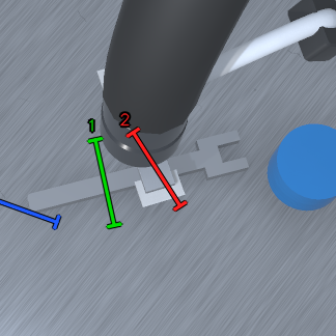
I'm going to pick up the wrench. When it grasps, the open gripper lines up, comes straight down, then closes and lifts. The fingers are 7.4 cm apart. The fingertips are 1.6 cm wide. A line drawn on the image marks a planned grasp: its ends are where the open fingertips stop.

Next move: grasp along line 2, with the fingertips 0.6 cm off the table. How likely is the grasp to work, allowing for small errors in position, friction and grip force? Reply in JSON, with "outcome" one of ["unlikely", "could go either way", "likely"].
{"outcome": "likely"}
